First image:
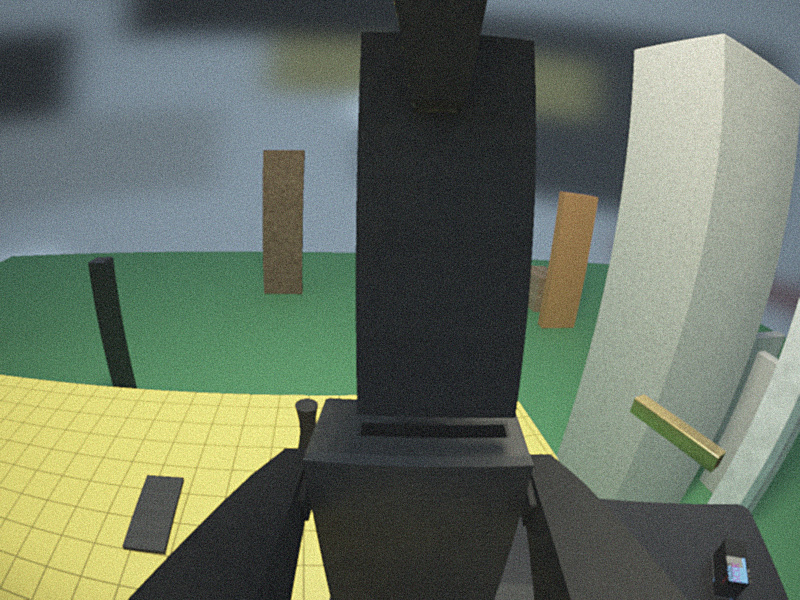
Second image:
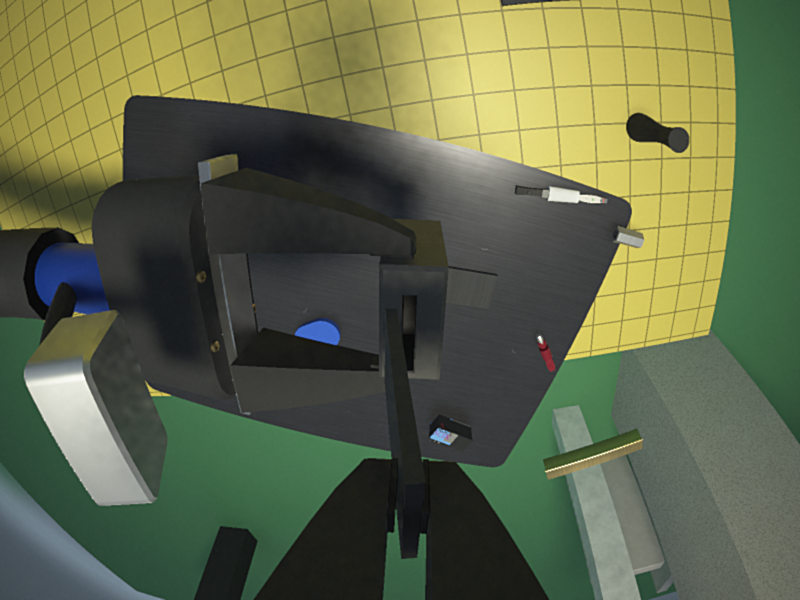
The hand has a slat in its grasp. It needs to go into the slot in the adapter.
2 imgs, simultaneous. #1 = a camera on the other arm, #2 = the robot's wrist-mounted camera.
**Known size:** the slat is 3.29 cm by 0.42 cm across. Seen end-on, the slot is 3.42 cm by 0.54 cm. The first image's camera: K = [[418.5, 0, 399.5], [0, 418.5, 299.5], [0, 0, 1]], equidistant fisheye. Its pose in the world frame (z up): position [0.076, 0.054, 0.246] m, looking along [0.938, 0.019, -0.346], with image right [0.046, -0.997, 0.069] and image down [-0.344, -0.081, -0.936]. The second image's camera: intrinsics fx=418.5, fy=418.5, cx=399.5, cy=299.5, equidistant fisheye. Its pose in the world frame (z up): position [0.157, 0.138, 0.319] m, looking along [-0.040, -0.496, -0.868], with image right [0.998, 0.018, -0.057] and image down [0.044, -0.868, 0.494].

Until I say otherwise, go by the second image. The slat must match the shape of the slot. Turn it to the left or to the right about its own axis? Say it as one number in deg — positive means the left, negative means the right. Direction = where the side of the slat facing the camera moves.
0

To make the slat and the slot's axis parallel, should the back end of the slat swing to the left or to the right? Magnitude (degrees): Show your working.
Leading end at (390, 347)
50 mm back along its center line: (402, 447)
If it were straight, that would be at (379, 445)
The difference has a component of 23.1 px to the right
At about 3.69 px/mm, that's 23.1 / 3.69 = 6.3 mm
Its back end leans asin(6.3 / 50) = 7° that way, so its leading end points to the left
=> 7° left

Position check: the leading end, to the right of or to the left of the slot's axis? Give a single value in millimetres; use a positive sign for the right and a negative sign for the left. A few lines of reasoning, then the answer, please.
Leading end at (390, 347), slot at (408, 336)
Gap along the axis ≈ 9.1 mm
Pushed straight in, it lands at (391, 335)
Its miss has a component of 16.4 px to the left
Scale that way ≈ 2.58 px/mm
Offset = 16.4 / 2.58 = 6.4 mm
=> -6.4
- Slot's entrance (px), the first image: (434, 429)
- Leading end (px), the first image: (436, 413)
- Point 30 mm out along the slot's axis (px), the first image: (440, 309)
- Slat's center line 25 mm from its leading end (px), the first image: (442, 296)
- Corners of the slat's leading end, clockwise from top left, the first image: (359, 405), (511, 409), (515, 418), (356, 414)
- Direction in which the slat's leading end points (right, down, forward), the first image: [-0.02, 0.98, 0.21]
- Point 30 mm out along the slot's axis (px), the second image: (405, 383)
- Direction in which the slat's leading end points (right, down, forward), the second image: [-0.08, -0.45, 0.89]
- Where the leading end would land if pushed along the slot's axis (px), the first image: (434, 446)

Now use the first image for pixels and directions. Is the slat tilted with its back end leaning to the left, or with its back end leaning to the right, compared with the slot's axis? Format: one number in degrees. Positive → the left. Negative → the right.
0

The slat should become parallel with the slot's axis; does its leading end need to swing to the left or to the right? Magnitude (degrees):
0°
